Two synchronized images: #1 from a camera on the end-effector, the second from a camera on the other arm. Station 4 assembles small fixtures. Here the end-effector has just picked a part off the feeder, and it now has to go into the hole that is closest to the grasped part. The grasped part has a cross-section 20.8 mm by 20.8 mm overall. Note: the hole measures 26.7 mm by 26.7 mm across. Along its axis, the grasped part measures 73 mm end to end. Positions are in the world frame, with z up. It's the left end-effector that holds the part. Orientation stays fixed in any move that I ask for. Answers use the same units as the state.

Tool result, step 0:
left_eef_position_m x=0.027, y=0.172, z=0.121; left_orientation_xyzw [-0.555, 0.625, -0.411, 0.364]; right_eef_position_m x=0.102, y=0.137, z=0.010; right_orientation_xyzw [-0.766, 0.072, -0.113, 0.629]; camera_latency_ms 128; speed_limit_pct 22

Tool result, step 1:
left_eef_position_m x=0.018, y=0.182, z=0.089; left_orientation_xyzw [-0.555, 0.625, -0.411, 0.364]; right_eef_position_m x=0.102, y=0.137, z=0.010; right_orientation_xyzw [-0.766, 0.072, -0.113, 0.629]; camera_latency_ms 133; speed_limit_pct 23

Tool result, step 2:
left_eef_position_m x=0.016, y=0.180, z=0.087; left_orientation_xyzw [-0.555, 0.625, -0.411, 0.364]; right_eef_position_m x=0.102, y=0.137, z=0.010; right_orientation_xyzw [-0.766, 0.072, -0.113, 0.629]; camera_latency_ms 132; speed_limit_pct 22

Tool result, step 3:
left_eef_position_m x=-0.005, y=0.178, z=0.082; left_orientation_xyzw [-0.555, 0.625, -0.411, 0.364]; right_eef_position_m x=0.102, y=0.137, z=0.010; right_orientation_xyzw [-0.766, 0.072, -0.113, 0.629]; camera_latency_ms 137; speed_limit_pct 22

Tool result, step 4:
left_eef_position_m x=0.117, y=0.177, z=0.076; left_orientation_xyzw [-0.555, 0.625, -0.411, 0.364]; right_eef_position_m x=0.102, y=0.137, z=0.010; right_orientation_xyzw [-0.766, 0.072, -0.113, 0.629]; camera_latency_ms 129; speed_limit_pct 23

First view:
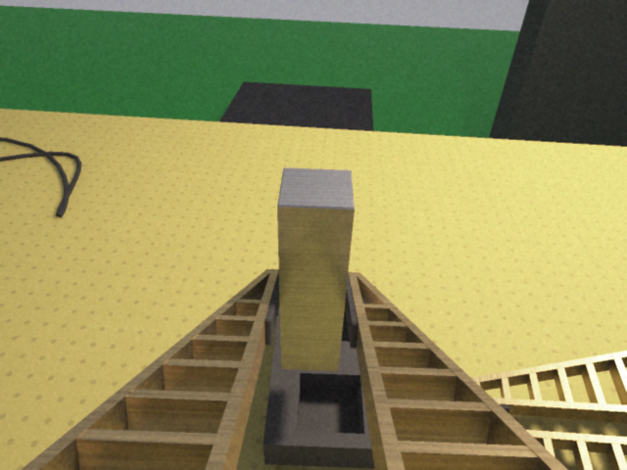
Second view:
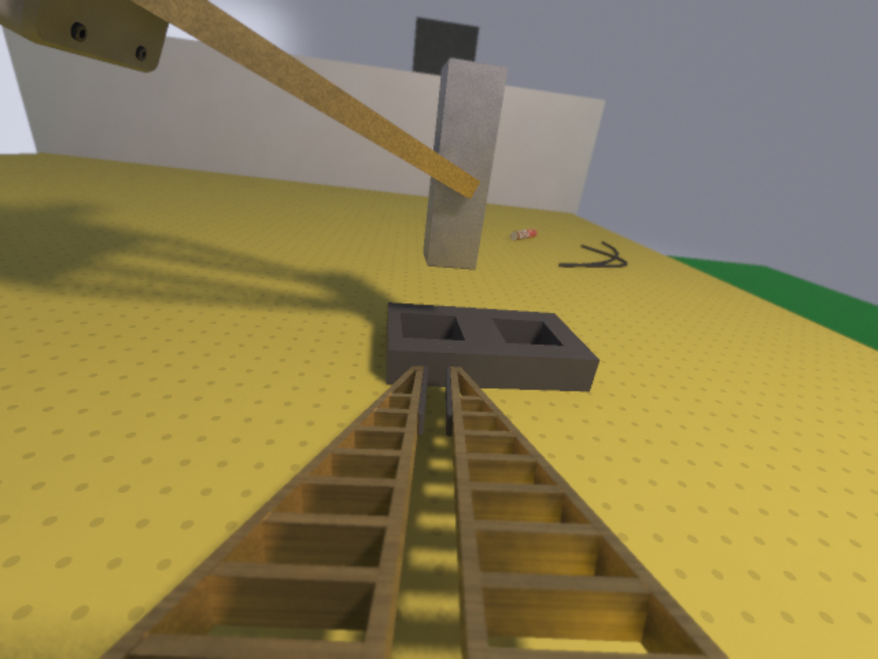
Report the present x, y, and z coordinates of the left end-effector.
x=0.117, y=0.177, z=0.076
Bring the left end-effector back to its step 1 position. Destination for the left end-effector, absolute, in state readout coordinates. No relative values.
x=0.018, y=0.182, z=0.089
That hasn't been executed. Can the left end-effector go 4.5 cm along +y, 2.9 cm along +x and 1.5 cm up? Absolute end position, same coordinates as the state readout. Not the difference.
x=0.146, y=0.222, z=0.091
